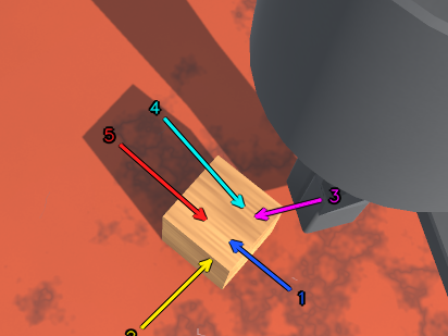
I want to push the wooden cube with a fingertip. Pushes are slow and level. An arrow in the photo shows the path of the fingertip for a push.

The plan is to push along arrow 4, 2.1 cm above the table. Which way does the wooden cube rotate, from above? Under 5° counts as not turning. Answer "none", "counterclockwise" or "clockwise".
clockwise
